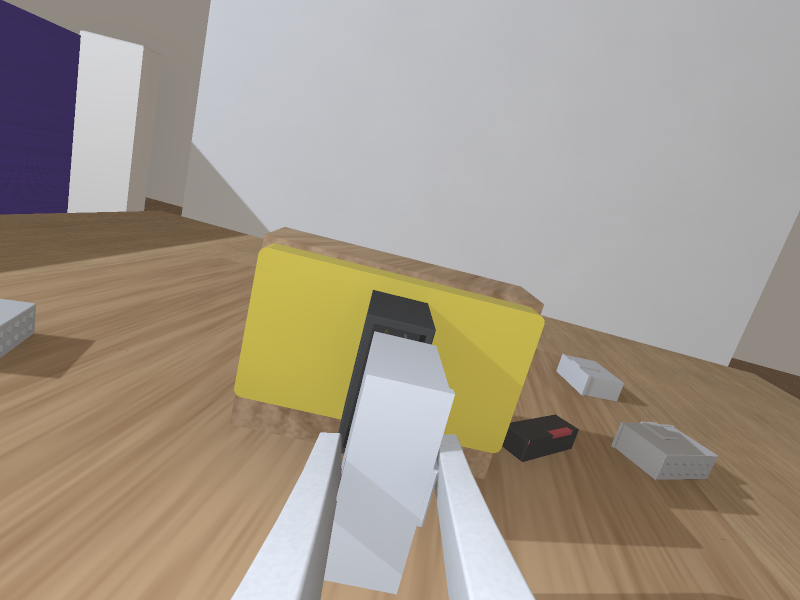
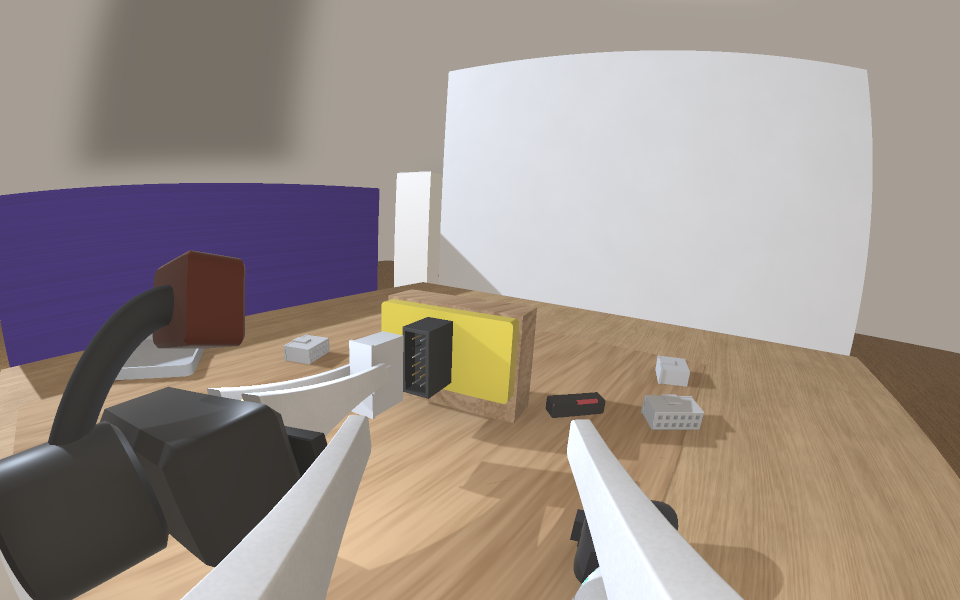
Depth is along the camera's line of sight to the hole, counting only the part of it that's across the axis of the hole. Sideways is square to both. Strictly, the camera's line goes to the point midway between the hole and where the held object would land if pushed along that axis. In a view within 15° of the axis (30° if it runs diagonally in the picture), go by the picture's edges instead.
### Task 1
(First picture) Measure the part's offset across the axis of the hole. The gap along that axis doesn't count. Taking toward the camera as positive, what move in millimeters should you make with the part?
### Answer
-5 mm
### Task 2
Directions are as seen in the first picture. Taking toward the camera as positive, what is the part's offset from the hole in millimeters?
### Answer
5 mm
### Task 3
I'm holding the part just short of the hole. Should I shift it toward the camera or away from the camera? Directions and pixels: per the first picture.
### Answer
I should shift it away from the camera.
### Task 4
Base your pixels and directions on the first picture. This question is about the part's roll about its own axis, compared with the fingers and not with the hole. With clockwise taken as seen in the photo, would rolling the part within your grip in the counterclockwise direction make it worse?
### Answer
No
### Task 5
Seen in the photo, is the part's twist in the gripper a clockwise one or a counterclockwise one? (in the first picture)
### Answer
It's a clockwise twist.
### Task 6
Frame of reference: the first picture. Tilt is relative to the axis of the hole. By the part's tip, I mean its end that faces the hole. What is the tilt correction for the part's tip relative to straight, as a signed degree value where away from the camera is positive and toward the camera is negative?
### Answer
-2°
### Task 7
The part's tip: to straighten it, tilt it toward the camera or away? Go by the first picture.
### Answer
Toward, by 2°.
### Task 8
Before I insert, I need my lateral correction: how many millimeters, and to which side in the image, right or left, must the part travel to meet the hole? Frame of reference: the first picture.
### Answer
1 mm, left
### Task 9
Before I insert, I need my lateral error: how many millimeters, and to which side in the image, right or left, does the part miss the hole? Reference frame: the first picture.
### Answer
1 mm, right
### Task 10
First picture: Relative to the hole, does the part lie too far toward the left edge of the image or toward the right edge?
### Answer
It lies too far toward the right edge.
